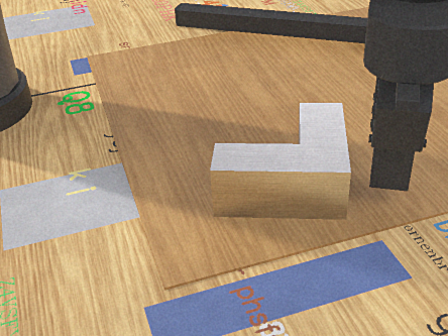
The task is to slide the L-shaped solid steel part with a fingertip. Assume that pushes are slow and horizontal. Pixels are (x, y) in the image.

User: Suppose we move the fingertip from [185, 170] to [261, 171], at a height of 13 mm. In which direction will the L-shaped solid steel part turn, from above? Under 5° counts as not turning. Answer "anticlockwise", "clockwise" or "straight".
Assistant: straight
